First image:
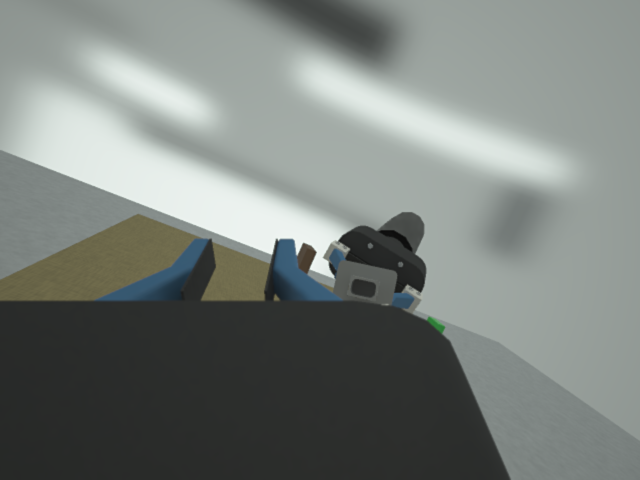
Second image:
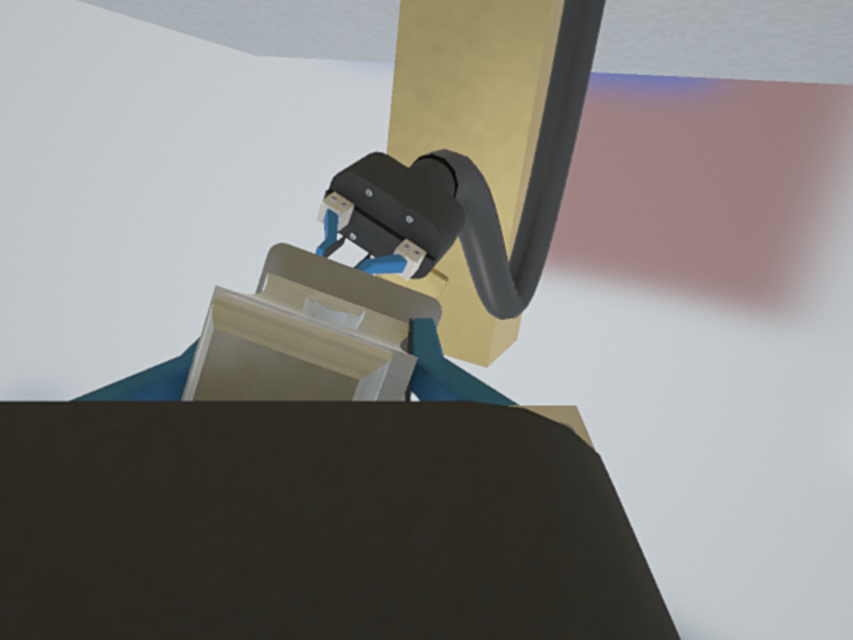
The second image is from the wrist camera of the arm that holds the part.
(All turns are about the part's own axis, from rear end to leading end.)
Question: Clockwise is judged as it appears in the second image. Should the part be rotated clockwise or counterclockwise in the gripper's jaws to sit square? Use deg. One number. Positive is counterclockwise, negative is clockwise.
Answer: 20
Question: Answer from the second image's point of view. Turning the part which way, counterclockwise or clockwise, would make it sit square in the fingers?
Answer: counterclockwise
